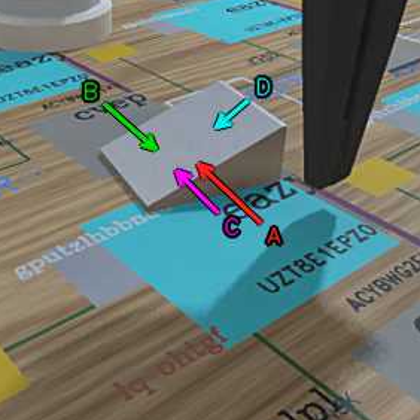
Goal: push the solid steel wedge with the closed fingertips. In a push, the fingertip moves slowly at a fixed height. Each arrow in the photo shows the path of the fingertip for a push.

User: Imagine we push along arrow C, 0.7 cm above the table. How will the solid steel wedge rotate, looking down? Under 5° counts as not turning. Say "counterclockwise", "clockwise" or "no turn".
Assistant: clockwise
